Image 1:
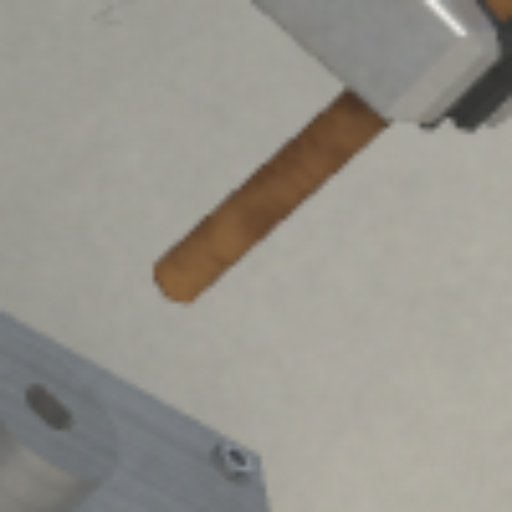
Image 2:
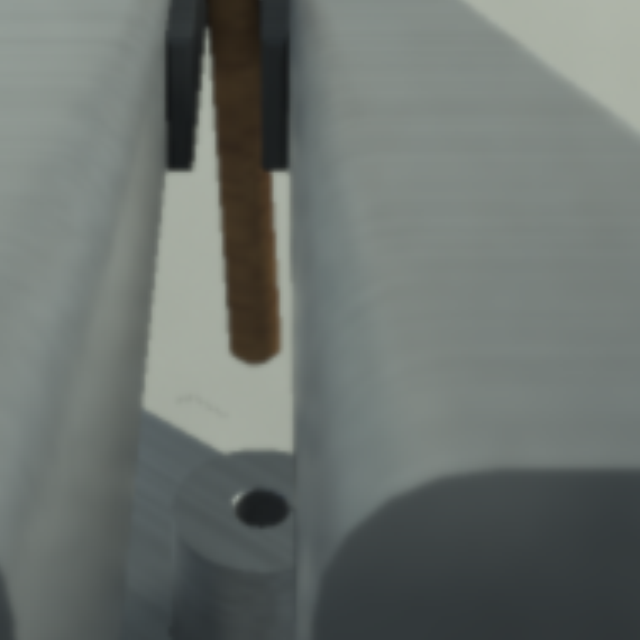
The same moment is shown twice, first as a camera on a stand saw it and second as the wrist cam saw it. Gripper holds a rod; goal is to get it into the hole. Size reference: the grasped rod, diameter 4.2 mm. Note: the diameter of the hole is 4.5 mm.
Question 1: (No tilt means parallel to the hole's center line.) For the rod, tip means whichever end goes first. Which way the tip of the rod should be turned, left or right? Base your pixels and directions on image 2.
It should be turned to the left.
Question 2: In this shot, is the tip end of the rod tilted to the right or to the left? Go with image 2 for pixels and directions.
It's tilted to the right.
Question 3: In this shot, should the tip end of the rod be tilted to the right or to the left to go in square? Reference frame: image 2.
It should be tilted to the left.
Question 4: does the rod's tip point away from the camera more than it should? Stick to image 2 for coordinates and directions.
no
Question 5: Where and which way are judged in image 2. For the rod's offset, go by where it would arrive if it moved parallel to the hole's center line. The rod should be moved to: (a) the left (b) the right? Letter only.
b
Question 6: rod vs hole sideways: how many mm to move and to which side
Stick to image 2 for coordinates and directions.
0.7 mm, right
